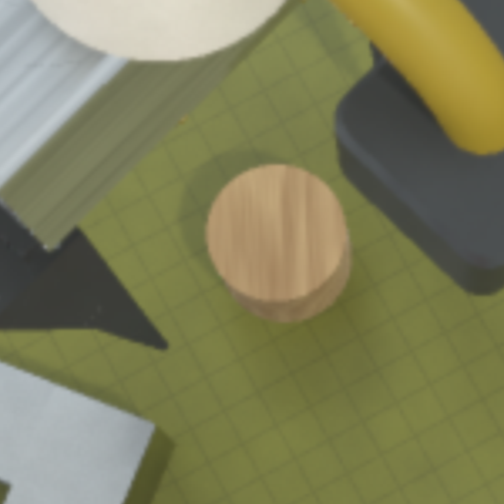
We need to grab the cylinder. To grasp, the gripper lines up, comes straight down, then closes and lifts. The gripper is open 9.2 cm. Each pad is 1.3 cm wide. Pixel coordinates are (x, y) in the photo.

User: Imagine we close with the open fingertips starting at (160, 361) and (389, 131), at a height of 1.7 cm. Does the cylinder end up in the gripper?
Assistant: Yes.
